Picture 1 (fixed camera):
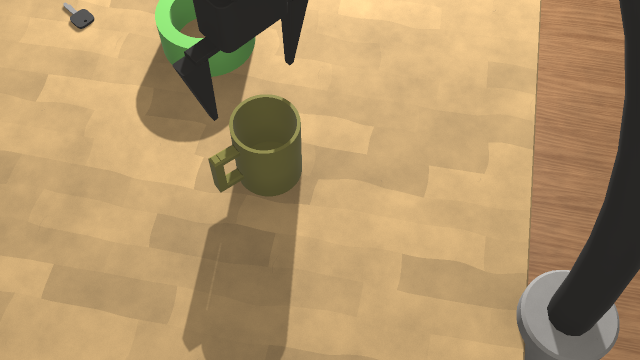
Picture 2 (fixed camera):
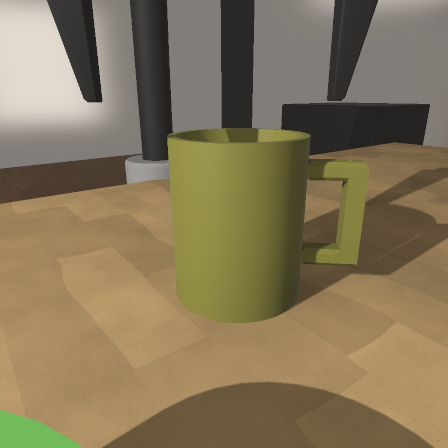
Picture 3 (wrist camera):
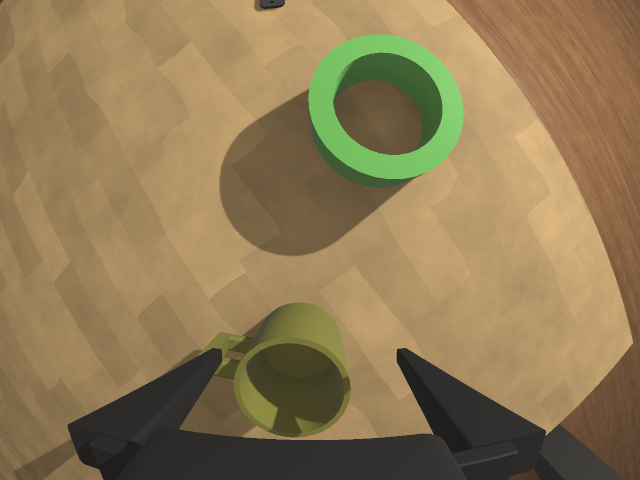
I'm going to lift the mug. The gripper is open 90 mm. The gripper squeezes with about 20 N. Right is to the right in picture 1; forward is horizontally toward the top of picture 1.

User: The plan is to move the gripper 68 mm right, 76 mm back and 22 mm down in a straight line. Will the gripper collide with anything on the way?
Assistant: No
